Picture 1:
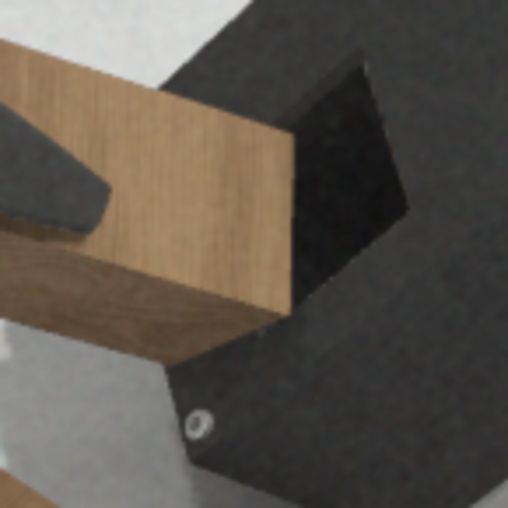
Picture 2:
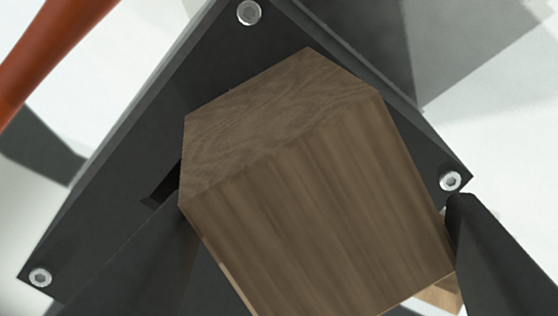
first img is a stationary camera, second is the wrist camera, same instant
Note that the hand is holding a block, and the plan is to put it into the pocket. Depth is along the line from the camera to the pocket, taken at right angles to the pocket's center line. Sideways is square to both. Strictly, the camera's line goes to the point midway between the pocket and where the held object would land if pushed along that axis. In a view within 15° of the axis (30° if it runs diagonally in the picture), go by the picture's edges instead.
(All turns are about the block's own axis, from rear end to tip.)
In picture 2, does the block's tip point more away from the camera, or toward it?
away
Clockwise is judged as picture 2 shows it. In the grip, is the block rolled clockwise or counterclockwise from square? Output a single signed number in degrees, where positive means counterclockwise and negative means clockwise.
29
